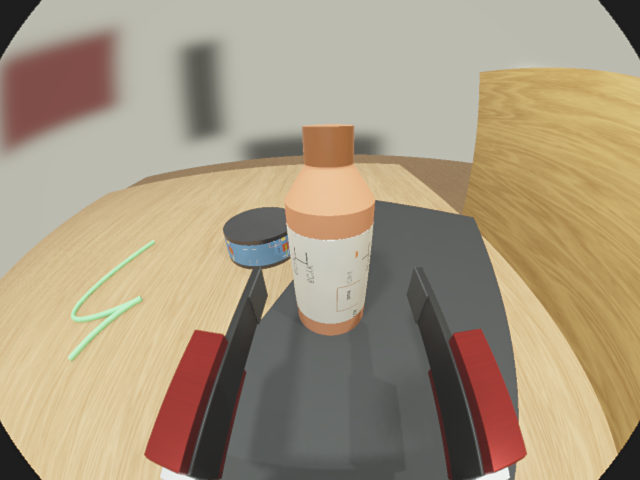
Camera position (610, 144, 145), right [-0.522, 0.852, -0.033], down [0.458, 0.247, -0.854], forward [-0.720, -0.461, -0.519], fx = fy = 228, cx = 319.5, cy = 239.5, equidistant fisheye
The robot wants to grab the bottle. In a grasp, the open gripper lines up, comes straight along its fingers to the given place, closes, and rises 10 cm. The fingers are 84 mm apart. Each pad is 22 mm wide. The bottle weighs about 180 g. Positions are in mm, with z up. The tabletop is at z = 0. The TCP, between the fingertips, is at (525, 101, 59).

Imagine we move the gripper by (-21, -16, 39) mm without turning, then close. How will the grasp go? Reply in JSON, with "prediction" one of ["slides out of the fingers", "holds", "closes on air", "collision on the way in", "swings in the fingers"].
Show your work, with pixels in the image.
Open fingertips: (258, 201) and (401, 200)
Their height above the table: 98 mm
Way in: clear.
The fingers overlap it by 21 mm from their tips.
Width at the pads: 51 mm
Once gripped, the pads press on it about 10° from head-on.
Weight: about 180 g
Center of mass: (330, 251)
The pads can hold that.
Answer: {"prediction": "holds"}
